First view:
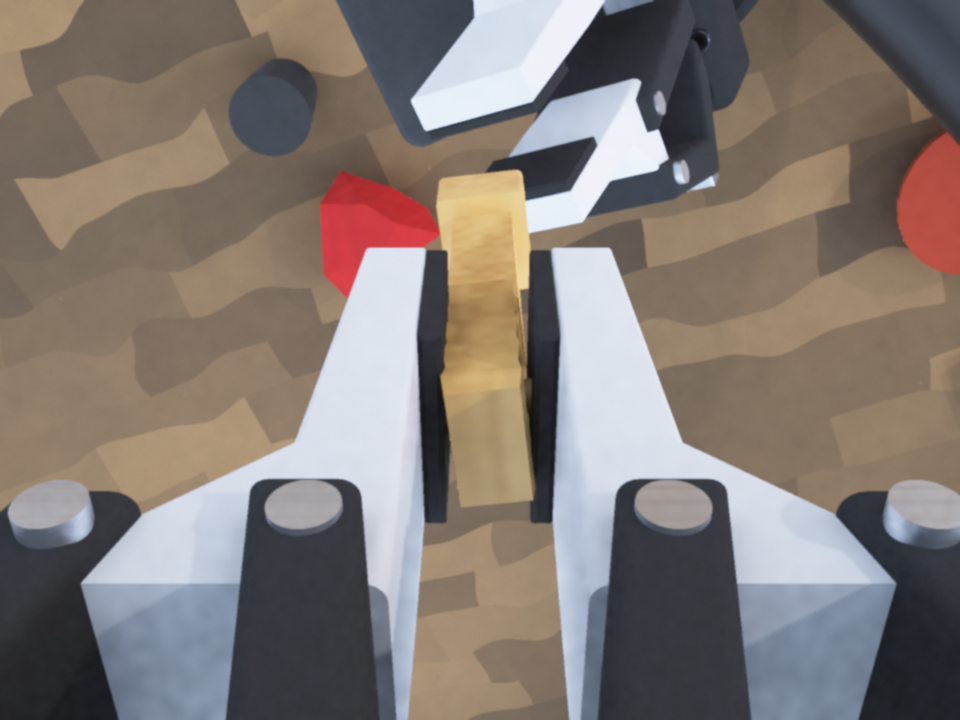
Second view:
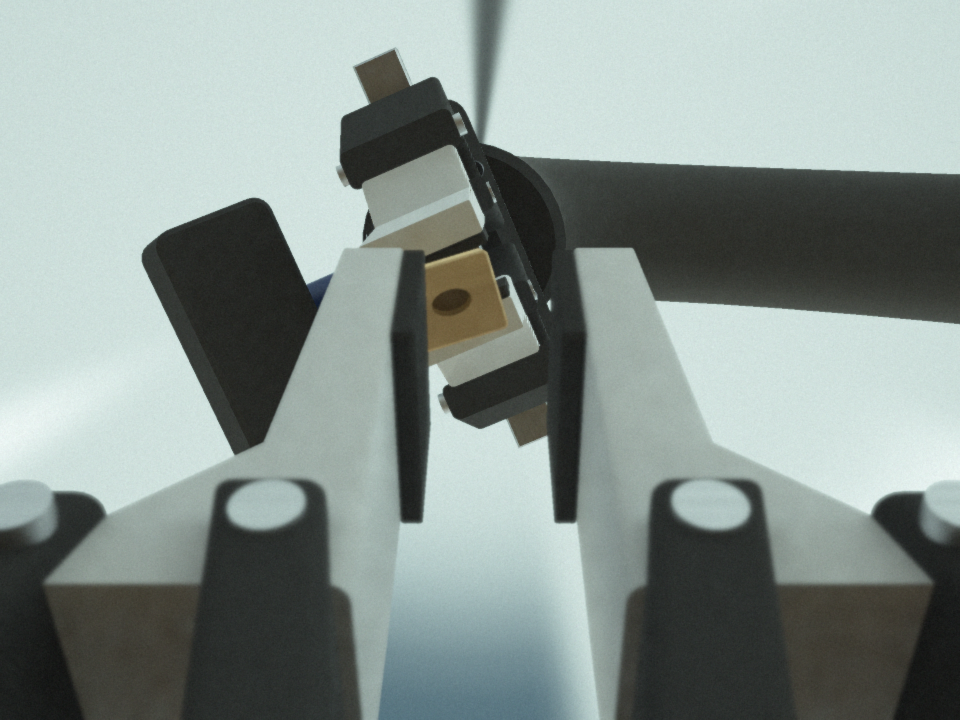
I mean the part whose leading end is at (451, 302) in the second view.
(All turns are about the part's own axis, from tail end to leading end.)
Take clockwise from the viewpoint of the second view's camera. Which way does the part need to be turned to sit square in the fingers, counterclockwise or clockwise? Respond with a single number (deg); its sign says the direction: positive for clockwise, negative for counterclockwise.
-7
